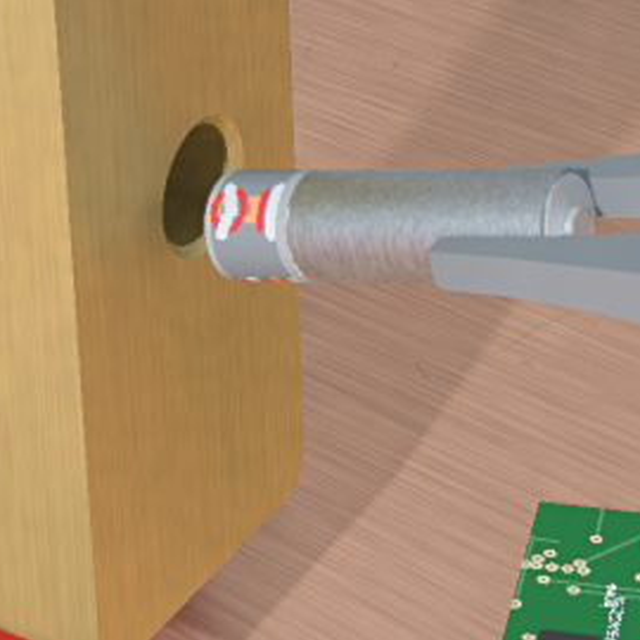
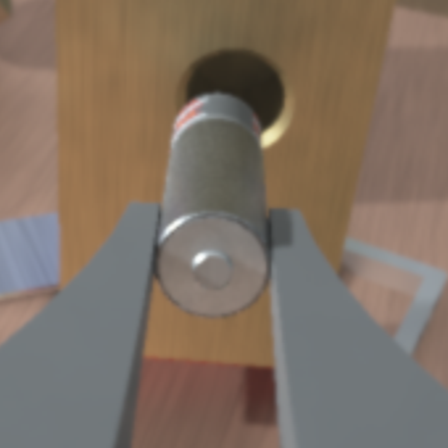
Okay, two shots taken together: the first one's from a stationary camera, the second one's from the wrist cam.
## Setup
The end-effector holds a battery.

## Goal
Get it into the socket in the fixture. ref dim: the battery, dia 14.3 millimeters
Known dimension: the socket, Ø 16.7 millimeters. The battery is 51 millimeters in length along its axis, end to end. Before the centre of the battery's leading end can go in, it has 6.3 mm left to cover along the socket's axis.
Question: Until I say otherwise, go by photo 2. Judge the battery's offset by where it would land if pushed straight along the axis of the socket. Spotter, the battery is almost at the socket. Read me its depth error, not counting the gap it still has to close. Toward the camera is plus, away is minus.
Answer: -2.8 mm
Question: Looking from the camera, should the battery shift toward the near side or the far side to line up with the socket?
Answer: Near side
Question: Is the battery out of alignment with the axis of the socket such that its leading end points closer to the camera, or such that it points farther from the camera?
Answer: farther
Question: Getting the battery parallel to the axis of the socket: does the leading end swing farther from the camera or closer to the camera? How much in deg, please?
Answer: 14 degrees closer
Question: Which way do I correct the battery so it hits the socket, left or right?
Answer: right
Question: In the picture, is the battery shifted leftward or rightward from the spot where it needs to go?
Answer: It's shifted leftward.
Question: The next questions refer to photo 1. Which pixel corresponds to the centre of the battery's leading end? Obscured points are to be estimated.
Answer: [235, 224]
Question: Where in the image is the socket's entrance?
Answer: [203, 186]
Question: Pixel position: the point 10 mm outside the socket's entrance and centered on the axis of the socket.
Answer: [268, 203]
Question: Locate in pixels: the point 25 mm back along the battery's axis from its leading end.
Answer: [396, 225]
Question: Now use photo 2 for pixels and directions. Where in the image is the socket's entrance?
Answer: [235, 102]
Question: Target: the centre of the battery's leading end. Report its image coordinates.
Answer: [217, 136]
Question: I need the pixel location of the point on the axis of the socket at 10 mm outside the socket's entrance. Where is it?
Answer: [233, 134]
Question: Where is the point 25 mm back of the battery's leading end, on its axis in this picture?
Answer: [215, 192]
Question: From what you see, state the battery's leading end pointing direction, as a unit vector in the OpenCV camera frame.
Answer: [-0.05, -0.47, 0.88]
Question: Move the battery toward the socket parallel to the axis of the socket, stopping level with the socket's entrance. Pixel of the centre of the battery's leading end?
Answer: [218, 116]
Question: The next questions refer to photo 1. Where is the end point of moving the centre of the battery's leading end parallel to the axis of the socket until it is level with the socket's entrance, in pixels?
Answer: [194, 214]
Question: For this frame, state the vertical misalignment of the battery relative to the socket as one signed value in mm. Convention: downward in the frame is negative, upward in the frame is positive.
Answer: -3.8 mm
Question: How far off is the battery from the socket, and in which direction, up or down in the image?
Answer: 3.8 mm down
